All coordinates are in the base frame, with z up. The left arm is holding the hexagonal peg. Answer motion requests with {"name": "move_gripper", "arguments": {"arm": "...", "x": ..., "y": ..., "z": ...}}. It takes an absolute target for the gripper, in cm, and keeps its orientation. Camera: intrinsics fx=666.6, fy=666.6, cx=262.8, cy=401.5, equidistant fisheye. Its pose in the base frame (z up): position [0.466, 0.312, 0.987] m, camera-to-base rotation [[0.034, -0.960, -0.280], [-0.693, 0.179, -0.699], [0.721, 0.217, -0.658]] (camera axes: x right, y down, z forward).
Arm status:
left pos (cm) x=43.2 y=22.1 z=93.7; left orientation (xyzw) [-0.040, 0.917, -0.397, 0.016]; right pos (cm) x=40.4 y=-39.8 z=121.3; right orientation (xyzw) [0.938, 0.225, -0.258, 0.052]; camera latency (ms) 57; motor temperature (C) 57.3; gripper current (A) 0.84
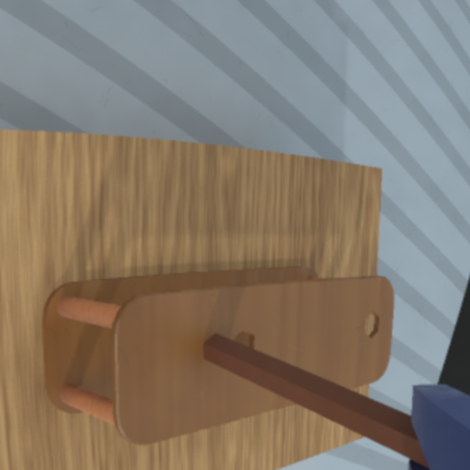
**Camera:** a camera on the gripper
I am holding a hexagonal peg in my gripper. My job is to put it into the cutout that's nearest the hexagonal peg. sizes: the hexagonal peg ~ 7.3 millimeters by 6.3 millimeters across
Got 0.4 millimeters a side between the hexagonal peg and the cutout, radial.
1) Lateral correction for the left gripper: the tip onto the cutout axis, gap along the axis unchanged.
{"name": "move_gripper", "arguments": {"arm": "left", "x": 43.1, "y": 21.1, "z": 93.7}}
